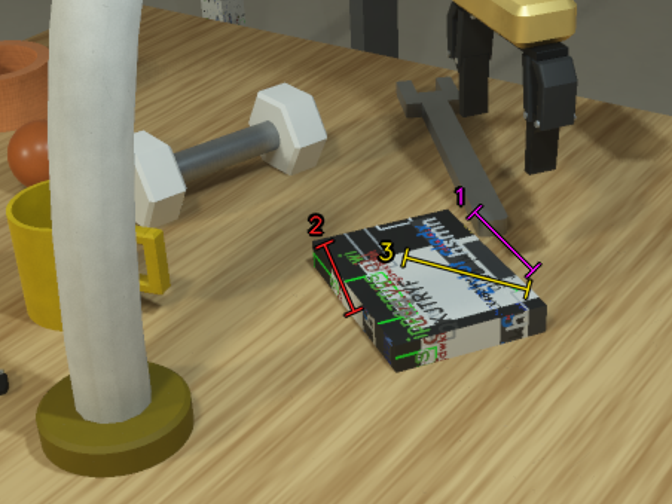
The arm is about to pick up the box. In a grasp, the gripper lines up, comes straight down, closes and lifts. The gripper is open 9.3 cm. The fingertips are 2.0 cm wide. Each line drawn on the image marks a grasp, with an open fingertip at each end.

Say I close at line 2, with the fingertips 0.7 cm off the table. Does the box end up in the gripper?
No
